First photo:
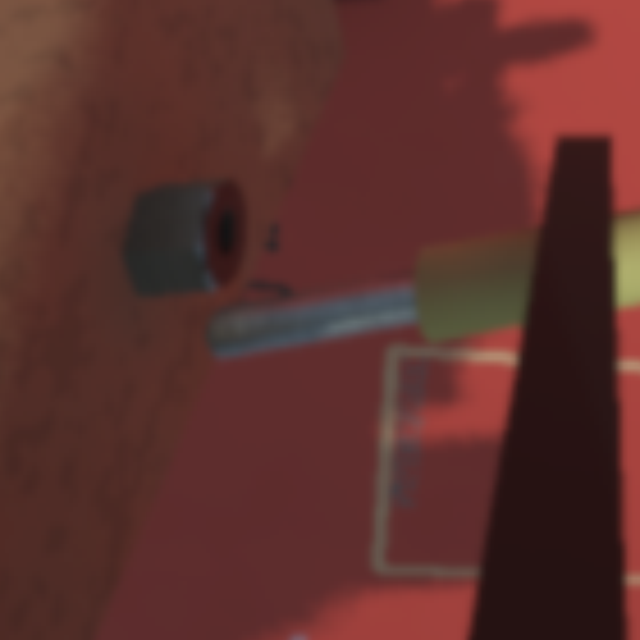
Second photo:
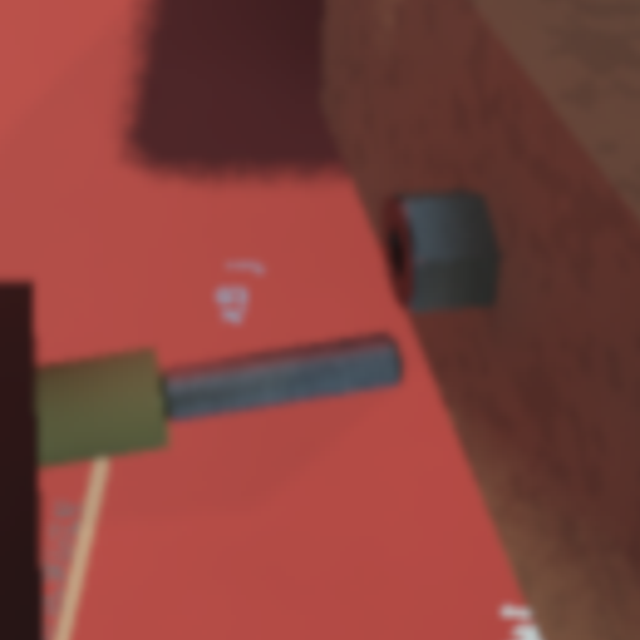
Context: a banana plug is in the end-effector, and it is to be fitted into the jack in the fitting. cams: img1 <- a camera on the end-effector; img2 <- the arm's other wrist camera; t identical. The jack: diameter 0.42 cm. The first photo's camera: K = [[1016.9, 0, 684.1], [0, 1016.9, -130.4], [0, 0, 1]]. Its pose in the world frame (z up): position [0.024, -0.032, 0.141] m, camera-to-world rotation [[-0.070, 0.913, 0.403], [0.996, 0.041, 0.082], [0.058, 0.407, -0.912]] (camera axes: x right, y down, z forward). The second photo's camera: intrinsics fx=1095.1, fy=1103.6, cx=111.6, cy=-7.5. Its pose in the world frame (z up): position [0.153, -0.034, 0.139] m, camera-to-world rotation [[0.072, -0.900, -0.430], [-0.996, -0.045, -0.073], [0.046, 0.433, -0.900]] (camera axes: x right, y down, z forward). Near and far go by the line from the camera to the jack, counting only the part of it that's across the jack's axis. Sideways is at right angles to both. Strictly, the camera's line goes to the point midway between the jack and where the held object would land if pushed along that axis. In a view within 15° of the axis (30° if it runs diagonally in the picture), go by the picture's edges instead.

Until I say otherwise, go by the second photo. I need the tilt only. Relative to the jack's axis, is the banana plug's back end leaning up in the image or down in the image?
Down

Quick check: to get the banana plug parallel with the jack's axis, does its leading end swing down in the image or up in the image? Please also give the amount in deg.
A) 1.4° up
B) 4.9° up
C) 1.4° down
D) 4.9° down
D

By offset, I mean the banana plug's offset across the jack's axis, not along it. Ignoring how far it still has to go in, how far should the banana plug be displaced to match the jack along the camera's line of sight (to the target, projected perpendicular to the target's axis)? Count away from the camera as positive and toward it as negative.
+8.6 mm

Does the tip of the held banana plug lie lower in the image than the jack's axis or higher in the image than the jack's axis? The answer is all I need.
Lower

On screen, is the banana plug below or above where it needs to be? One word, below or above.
below

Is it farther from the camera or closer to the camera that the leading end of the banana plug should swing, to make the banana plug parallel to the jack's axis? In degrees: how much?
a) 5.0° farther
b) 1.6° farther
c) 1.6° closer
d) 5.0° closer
a
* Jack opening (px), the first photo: (226, 232)
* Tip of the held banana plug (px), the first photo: (214, 333)
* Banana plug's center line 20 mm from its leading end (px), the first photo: (453, 289)
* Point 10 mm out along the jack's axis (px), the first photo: (335, 223)
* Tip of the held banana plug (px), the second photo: (399, 357)
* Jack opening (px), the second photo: (397, 251)
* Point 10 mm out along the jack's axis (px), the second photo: (279, 260)
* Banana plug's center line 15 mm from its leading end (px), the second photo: (201, 389)
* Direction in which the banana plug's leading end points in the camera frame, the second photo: [0.98, -0.17, -0.04]
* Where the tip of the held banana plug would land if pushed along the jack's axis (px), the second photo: (441, 354)
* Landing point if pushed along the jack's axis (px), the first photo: (175, 337)

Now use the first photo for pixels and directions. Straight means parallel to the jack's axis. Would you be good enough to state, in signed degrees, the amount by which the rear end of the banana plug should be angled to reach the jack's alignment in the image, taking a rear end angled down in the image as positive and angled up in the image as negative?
+5.2°
